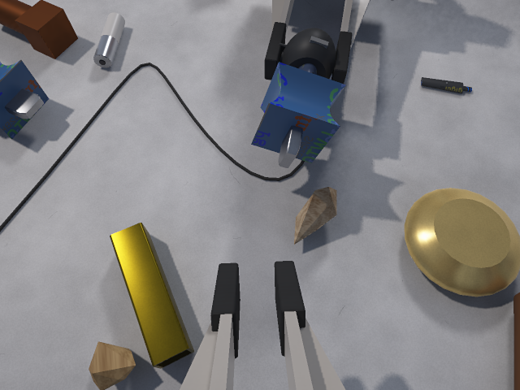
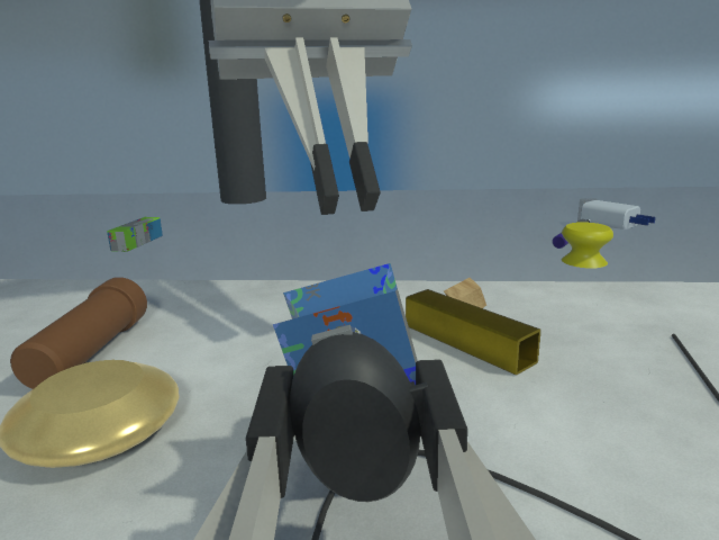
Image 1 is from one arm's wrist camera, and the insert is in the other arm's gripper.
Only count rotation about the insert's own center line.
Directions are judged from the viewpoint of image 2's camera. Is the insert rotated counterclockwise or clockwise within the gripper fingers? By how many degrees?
counterclockwise, 14°
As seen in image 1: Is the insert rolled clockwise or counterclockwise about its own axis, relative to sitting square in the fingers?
clockwise
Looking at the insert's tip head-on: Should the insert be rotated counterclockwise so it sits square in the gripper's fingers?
yes
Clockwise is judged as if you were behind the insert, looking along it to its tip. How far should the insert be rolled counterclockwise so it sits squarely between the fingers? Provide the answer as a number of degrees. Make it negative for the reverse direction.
-14
